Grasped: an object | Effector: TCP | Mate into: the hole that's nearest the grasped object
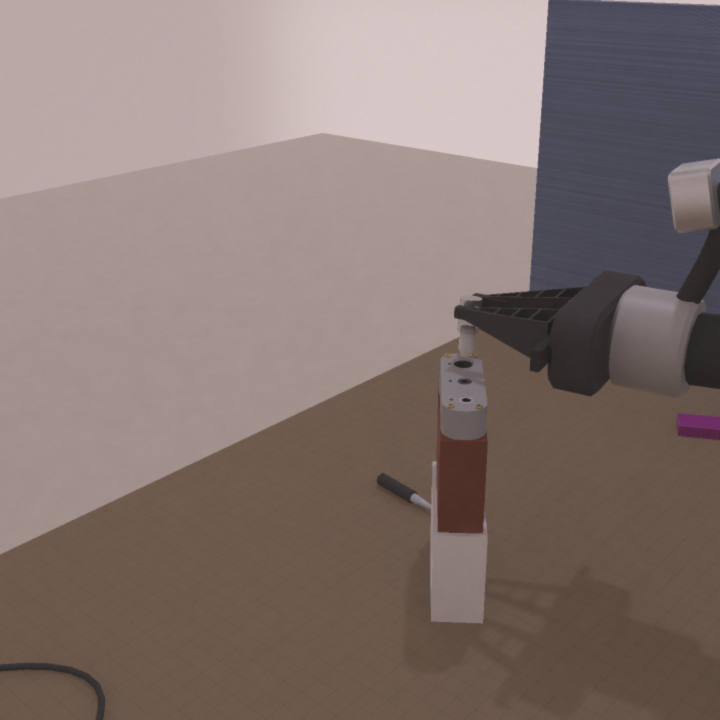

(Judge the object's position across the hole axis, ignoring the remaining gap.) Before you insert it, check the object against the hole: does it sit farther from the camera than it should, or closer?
Farther

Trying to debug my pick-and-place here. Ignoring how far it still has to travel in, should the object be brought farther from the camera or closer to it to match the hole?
Closer

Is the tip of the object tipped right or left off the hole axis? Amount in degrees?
left, 3 degrees

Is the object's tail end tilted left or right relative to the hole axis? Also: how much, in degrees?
right, 3 degrees

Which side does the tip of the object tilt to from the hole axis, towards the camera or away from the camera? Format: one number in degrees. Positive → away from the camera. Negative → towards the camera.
-7

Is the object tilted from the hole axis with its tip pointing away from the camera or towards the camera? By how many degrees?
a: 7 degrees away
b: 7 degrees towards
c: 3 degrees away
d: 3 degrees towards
b

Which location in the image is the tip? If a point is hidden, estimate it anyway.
(465, 356)

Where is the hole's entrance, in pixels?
(463, 364)

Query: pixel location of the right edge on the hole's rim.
(472, 364)

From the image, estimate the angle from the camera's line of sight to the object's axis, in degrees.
74 degrees

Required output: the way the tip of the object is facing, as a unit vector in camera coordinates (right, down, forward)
[-0.06, 0.95, 0.29]

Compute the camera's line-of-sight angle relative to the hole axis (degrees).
66 degrees

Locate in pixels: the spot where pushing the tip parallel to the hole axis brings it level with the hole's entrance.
(465, 360)

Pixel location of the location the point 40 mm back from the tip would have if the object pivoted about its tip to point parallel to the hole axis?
(467, 300)

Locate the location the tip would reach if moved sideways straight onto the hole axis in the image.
(463, 360)

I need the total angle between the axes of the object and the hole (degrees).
7 degrees
